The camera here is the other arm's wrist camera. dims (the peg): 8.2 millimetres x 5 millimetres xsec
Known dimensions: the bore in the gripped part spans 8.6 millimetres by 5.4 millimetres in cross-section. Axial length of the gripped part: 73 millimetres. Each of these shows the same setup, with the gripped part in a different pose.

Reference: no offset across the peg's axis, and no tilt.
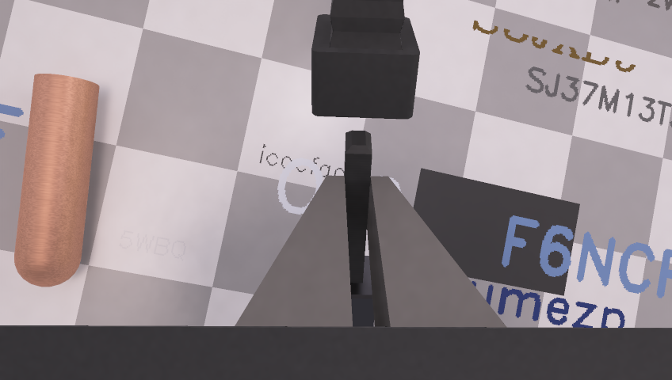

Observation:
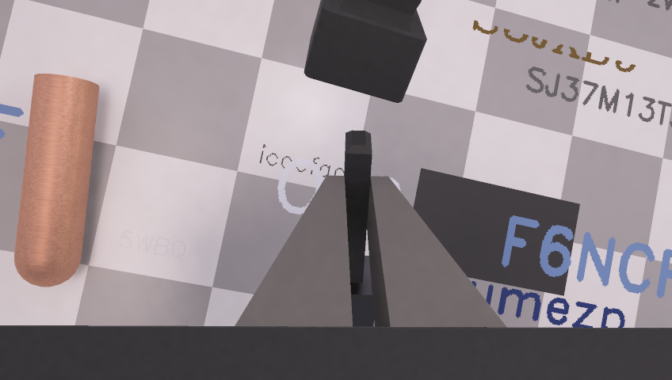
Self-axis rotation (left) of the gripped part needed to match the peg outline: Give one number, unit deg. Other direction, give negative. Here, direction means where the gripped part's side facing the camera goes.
0
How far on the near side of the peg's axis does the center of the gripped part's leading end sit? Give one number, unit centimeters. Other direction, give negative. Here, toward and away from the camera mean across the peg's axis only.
-0.08
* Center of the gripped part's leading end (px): (353, 67)

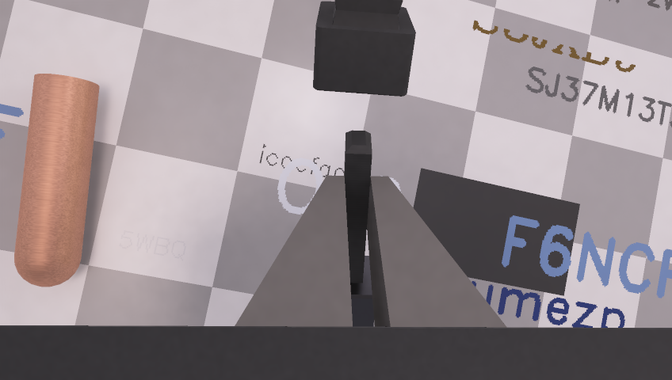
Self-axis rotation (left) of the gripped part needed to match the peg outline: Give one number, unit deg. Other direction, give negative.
0
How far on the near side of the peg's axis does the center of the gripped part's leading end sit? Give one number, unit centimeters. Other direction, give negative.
-0.80
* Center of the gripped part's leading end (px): (359, 74)

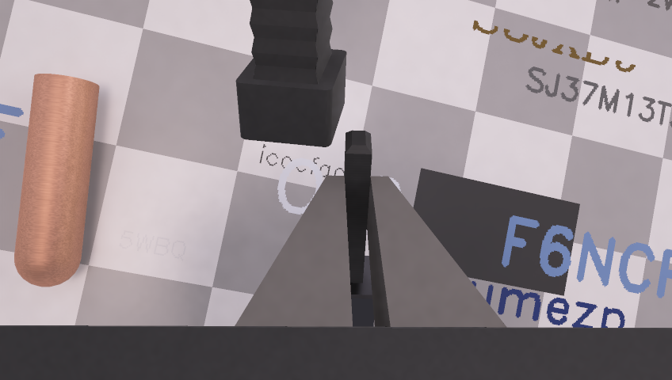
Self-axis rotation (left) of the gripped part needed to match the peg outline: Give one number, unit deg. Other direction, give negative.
-7
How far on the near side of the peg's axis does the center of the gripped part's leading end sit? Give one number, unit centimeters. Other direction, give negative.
-0.47
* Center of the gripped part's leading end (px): (295, 119)

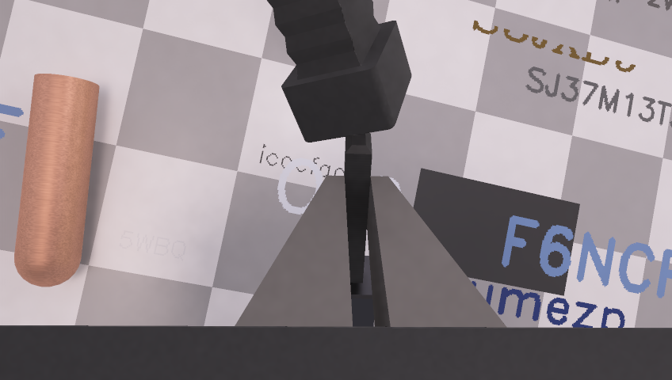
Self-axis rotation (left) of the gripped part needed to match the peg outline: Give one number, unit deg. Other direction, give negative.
-15
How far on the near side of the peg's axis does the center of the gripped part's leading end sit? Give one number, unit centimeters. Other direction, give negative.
0.00
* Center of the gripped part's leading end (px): (360, 108)

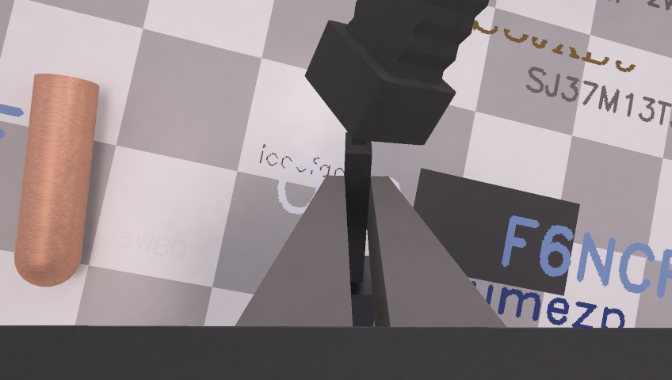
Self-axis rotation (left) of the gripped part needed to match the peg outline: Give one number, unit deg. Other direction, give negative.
+31
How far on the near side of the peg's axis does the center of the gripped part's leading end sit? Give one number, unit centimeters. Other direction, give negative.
+0.15
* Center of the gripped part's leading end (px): (363, 110)

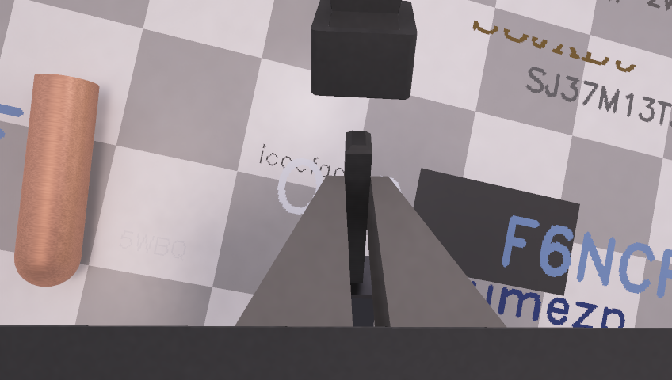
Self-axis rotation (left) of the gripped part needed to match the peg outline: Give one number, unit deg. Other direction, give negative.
-2
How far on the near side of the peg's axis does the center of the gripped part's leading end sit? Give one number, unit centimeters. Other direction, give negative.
-0.33
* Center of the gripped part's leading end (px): (361, 75)

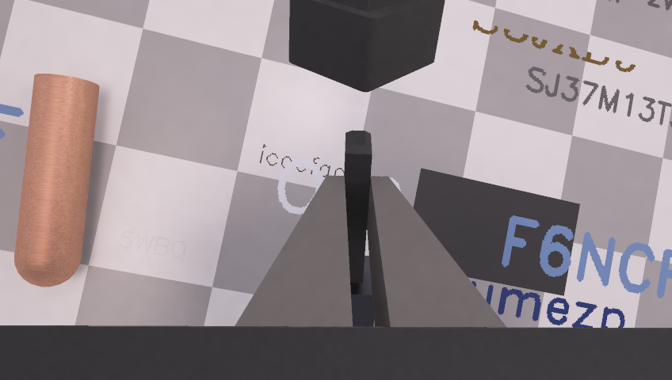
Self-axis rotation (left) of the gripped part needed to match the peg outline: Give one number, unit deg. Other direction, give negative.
-39
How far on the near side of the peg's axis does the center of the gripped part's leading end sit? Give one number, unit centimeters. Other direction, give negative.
+0.29
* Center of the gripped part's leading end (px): (362, 62)
